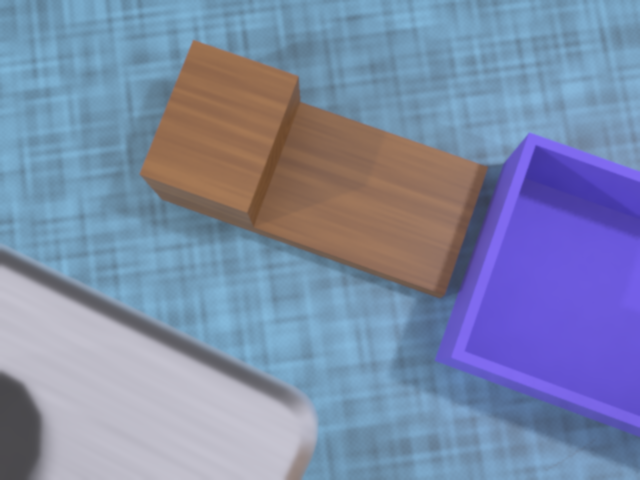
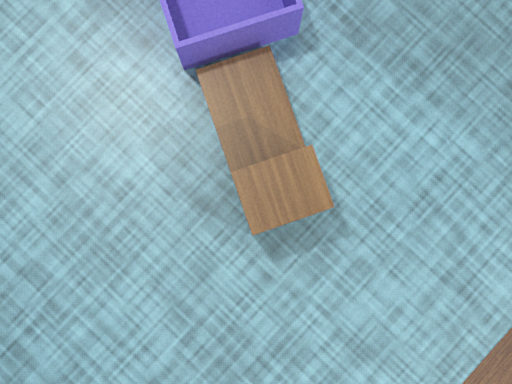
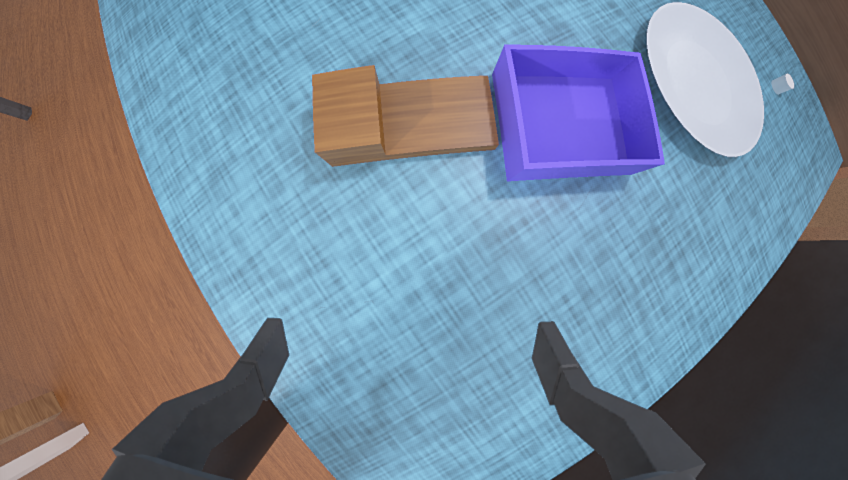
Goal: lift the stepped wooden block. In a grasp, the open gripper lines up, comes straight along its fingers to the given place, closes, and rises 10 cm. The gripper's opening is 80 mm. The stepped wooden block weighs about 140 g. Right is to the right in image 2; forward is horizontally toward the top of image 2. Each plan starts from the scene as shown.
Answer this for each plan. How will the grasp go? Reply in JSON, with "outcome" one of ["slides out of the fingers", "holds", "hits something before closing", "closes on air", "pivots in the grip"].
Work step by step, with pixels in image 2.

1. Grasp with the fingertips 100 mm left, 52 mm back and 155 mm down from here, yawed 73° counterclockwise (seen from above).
Open fingertips: (240, 154) and (348, 164)
Their height above the table: 25 mm
Way in: clear.
The fingers overlap it by 27 mm from their tips.
They meet a corner or a slope.
That's too steep for friction to hold.
Answer: {"outcome": "slides out of the fingers"}

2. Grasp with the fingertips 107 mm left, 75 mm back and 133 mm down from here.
Open fingertips: (273, 132) and (298, 243)
Their height above the table: 46 mm
Way in: clear.
The fingers overlap it by 7 mm from their tips.
Width at the pads: 47 mm
Once gripped, the pads press on it about 5° from head-on.
Weight: about 140 g
Center of mass: (269, 161)
The pads can hold that.
Answer: {"outcome": "holds"}

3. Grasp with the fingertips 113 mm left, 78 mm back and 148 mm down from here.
Open fingertips: (264, 140) and (288, 247)
Their height above the table: 31 mm
Way in: clear.
The fingers overlap it by 24 mm from their tips.
Width at the pads: 48 mm
Once gripped, the pads press on it about 5° from head-on.
Weight: about 140 g
Center of mass: (269, 161)
The pads can hold that.
Answer: {"outcome": "holds"}

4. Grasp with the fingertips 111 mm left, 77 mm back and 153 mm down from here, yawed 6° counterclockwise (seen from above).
Open fingertips: (262, 141) and (296, 244)
Their height above the table: 26 mm
Way in: clear.
The fingers overlap it by 29 mm from their tips.
Width at the pads: 45 mm
Once gripped, the pads press on it head-on.
Weight: about 140 g
Center of mass: (269, 161)
The pads can hold that.
Answer: {"outcome": "holds"}

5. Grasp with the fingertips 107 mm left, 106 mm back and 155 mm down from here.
Open fingertips: (271, 179) and (296, 286)
Their height above the table: 24 mm
Way in: a finger hits the stepped wooden block at (296, 163).
Answer: {"outcome": "hits something before closing"}

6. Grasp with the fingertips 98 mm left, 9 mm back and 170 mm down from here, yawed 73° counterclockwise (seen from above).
Open fingertips: (242, 102) and (345, 111)
Their height above the table: 9 mm
Way in: a finger hits the stepped wooden block at (237, 86).
Answer: {"outcome": "hits something before closing"}

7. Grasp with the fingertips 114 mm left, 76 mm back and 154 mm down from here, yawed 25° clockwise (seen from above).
Open fingertips: (264, 245) and (286, 139)
Their height above the table: 25 mm
Way in: clear.
The fingers overlap it by 30 mm from their tips.
Width at the pads: 65 mm
Once gripped, the pads press on it about 5° from head-on.
Weight: about 140 g
Center of mass: (269, 161)
The pads can hold that.
Answer: {"outcome": "holds"}

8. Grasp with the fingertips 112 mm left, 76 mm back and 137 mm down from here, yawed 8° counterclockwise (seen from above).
Open fingertips: (259, 137) and (299, 243)
Their height above the table: 42 mm
Way in: clear.
The fingers overlap it by 12 mm from their tips.
Width at the pads: 45 mm
Once gripped, the pads press on it head-on.
Weight: about 140 g
Center of mass: (269, 161)
The pads can hold that.
Answer: {"outcome": "holds"}
